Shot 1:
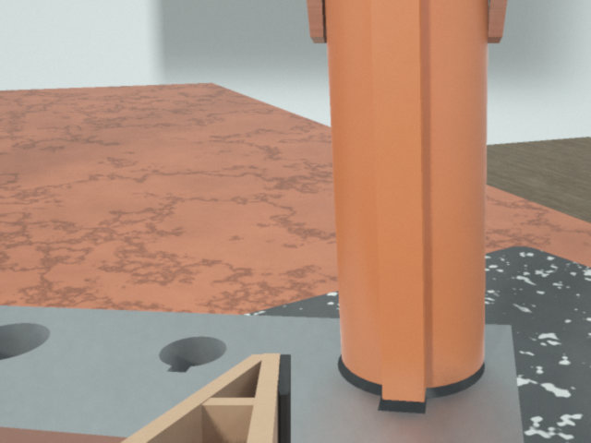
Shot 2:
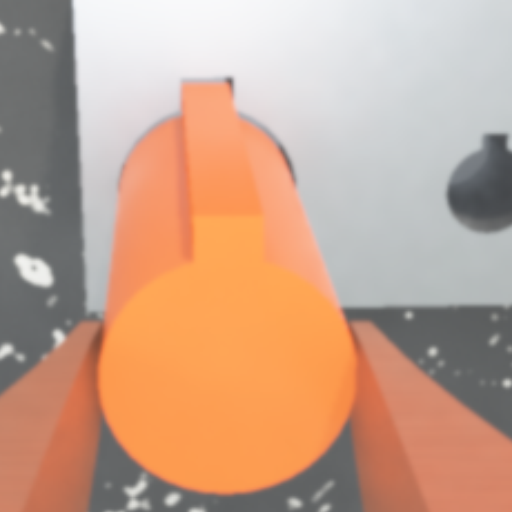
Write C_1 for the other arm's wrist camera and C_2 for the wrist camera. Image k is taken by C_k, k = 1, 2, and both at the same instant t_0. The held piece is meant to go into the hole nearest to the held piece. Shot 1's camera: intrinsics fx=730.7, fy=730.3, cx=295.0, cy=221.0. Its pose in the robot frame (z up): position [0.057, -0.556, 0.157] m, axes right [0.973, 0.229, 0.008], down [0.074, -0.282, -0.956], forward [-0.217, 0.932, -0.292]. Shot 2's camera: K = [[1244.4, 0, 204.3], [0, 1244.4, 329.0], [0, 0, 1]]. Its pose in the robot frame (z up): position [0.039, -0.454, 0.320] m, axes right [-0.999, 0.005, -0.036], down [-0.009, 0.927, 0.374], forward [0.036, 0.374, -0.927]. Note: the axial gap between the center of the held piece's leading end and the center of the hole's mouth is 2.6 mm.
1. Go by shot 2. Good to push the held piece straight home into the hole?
Yes. It's lined up and straight, so push it straight in.
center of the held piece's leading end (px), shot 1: (411, 353)
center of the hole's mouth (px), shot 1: (410, 362)
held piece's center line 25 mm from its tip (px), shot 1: (410, 262)
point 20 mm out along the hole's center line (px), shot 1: (408, 290)
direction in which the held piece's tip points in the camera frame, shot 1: [0.06, 0.96, 0.27]
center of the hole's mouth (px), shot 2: (207, 194)
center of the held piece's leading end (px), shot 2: (205, 198)
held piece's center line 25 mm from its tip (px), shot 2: (210, 234)
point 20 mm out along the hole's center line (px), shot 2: (211, 222)
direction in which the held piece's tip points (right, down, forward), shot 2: [-0.03, -0.38, 0.93]
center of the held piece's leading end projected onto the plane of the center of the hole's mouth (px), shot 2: (205, 195)
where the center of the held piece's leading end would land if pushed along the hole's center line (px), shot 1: (411, 362)
